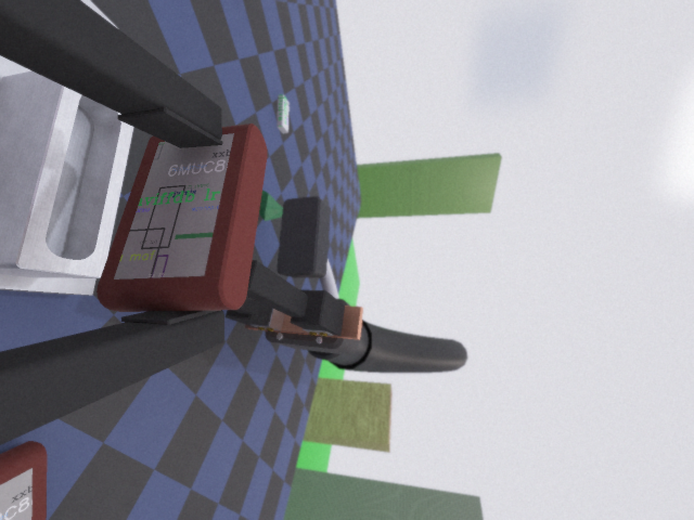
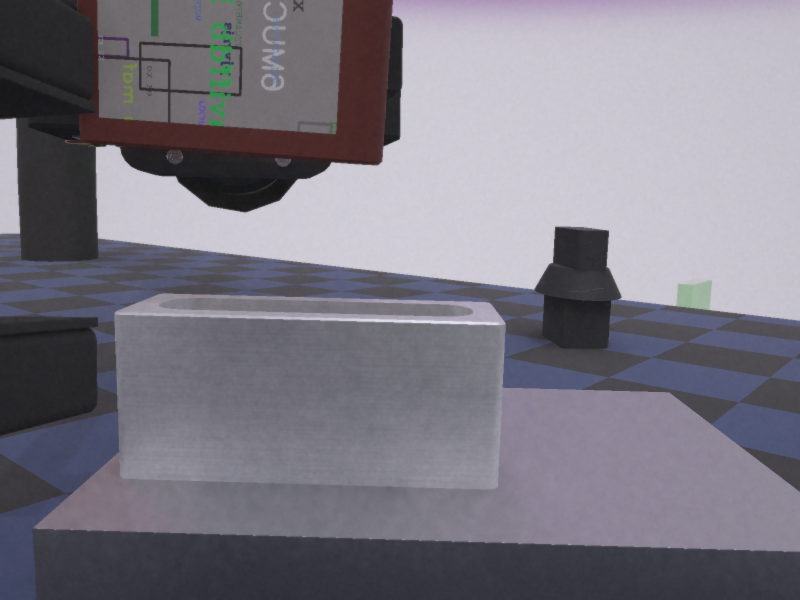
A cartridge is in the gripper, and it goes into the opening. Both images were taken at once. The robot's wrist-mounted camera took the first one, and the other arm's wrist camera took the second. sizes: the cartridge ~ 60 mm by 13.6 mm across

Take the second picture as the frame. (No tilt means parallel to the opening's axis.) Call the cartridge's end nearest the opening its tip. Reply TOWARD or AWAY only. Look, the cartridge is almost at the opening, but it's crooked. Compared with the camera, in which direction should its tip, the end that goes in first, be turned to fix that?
TOWARD

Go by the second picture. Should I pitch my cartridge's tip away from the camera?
No.

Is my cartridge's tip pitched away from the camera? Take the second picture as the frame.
Yes.

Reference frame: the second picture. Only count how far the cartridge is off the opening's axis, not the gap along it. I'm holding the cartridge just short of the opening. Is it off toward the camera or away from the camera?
It's off away from the camera.

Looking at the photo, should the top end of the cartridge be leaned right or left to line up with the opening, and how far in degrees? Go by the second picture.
Left, 2°

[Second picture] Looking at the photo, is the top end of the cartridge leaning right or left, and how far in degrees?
Right, 2°

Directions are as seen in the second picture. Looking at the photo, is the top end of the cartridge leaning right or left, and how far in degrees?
Right, 2°

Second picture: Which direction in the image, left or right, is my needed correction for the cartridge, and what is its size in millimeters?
Right, 16.9 mm

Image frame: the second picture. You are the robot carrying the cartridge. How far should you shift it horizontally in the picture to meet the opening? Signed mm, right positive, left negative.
+16.9 mm
